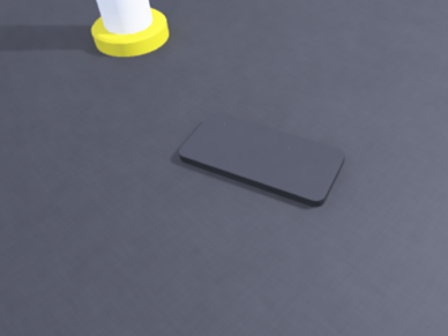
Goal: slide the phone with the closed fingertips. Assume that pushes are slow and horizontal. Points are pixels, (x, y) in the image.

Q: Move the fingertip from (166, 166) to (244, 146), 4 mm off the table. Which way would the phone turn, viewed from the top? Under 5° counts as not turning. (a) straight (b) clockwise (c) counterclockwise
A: b
